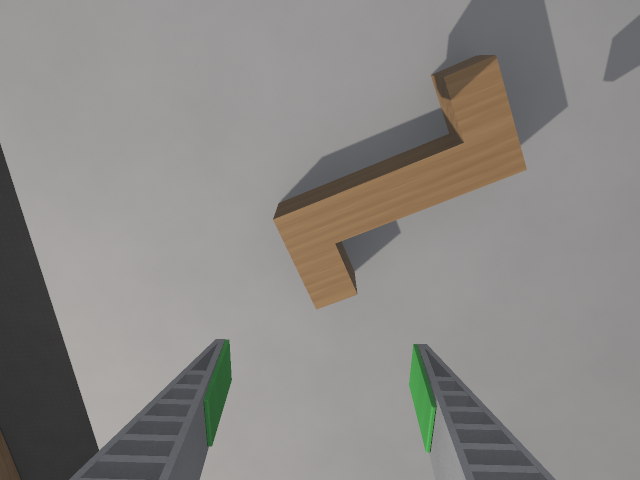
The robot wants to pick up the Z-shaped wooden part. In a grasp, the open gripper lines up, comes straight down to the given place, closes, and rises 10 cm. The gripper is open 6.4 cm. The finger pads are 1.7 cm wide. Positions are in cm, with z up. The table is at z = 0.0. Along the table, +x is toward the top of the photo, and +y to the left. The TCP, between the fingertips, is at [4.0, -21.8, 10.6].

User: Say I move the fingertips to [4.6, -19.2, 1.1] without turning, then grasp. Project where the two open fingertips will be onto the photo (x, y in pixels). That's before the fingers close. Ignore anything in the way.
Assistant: [216, 244] and [334, 247]

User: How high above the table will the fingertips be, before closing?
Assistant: 1.1 cm

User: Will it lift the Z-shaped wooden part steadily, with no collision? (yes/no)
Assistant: no
